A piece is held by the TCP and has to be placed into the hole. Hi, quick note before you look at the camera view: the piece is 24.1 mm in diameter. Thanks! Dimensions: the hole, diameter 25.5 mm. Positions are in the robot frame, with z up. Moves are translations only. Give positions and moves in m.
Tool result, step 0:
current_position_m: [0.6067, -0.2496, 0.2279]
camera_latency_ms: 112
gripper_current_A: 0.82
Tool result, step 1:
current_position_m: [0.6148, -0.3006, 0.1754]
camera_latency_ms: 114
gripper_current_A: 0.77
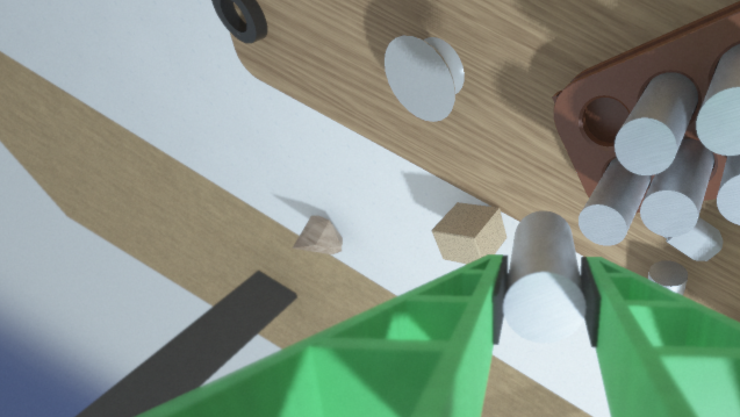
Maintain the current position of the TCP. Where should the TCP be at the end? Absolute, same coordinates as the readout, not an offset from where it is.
[0.6148, -0.3006, 0.1754]
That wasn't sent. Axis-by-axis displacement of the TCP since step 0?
[0.0081, -0.0510, -0.0525]
